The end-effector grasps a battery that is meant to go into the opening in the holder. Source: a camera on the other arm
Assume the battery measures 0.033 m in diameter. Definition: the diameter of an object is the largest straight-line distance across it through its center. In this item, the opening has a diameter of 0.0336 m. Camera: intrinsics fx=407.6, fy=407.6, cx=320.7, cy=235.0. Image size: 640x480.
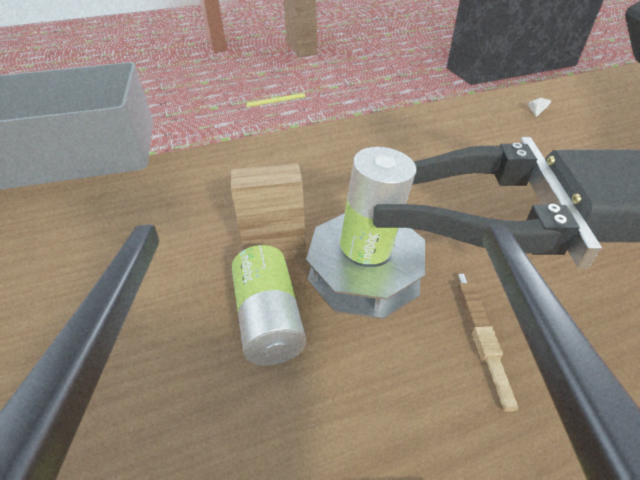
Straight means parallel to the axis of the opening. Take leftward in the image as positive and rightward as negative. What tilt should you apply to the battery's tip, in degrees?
-6°
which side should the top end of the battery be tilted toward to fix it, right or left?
left
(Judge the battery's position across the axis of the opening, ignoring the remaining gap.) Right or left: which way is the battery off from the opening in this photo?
It's off to the left.
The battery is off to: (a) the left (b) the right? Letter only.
a
